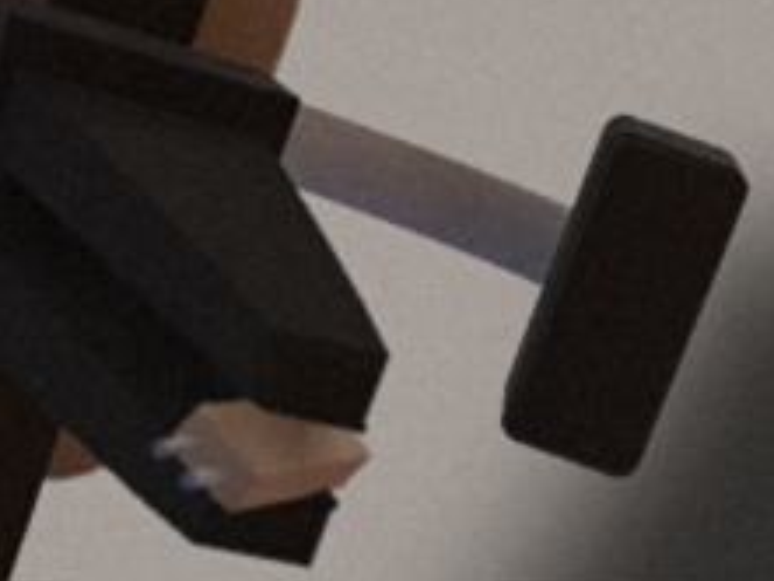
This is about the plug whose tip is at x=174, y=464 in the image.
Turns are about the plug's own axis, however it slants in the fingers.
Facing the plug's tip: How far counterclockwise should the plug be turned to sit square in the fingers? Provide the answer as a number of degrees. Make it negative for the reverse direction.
21
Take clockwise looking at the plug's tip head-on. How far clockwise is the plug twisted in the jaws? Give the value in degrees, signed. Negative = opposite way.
21
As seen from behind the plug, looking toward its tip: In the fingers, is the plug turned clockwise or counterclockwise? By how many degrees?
counterclockwise, 21°
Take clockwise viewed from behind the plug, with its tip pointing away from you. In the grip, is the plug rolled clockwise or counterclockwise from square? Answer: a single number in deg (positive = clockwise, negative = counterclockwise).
-21
